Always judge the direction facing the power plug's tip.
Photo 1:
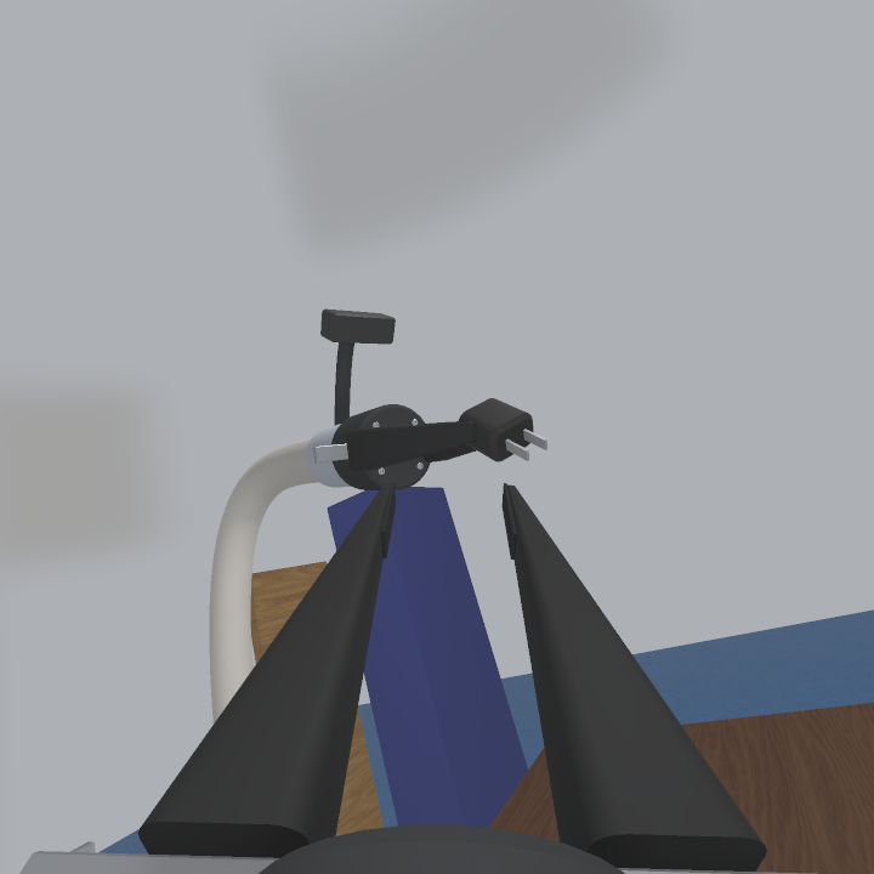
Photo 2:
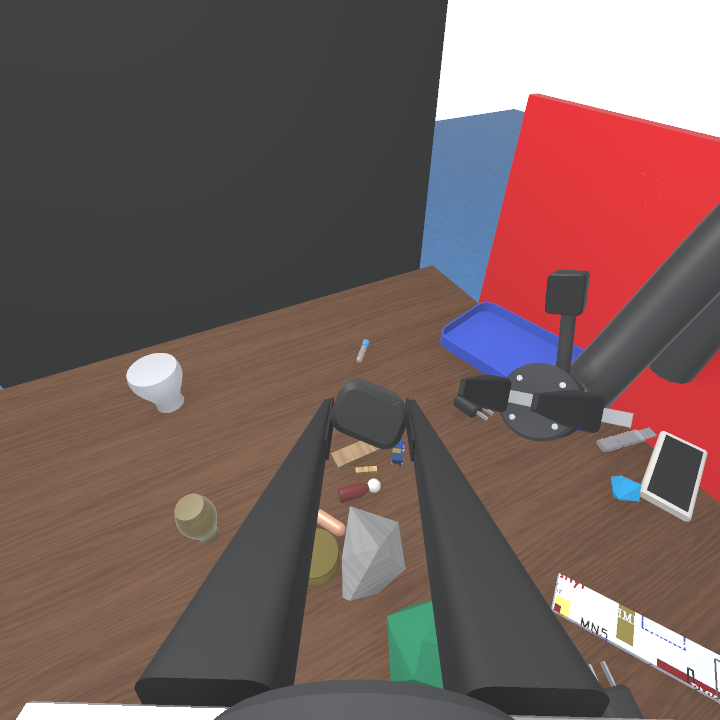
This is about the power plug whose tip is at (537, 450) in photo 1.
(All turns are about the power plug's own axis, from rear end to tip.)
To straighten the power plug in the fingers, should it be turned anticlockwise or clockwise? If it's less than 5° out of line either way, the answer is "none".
Clockwise
